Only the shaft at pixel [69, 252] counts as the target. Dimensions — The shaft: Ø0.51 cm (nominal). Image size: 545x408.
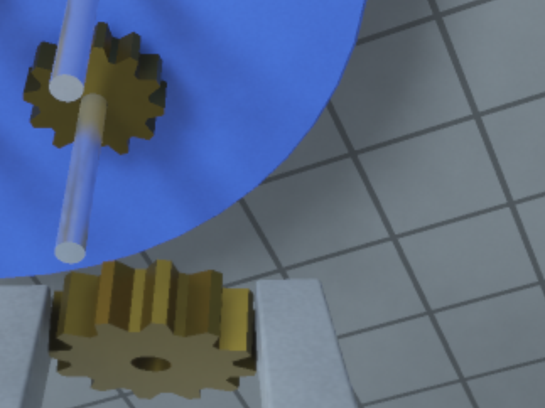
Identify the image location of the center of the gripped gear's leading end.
(156, 303)

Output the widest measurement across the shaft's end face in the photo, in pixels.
31

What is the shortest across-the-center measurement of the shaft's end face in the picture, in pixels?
21

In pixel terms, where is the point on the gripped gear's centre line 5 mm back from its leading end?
(153, 339)

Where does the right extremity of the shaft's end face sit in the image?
(85, 254)

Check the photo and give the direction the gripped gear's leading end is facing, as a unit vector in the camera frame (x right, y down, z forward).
[0.05, -0.82, 0.57]

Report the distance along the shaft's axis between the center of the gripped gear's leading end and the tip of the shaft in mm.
30 mm

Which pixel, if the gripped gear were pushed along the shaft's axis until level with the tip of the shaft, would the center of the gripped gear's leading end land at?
(167, 153)

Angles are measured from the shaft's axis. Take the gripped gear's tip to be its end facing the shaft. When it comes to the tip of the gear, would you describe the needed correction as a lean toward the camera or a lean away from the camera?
Away

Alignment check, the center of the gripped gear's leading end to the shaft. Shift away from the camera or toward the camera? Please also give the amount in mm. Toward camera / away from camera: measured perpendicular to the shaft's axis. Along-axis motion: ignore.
24 mm away
